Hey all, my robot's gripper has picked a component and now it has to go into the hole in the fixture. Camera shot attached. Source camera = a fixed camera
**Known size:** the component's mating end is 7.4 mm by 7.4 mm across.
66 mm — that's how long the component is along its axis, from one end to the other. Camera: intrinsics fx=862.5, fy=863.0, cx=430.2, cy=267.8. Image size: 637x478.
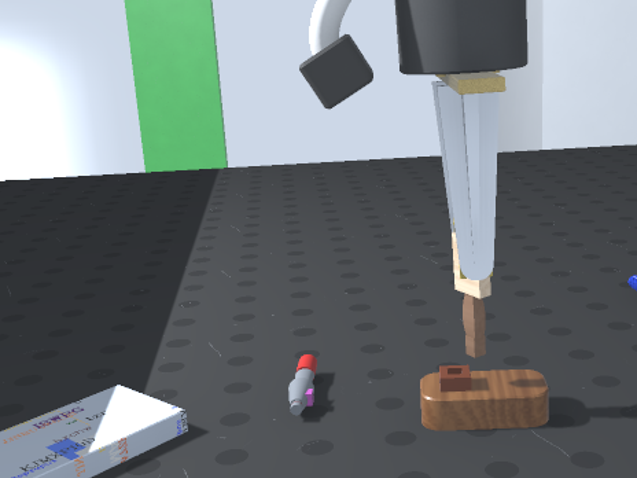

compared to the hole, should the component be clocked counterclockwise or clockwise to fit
clockwise
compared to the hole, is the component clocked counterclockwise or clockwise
counterclockwise
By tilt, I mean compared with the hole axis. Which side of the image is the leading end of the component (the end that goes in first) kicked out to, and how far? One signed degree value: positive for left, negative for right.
-2.0°
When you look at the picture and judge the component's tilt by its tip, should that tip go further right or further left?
The tip should go further left.
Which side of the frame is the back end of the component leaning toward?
Left
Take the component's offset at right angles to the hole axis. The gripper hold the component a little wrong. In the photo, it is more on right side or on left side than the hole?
Right side
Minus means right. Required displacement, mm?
11 mm
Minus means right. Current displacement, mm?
-11 mm
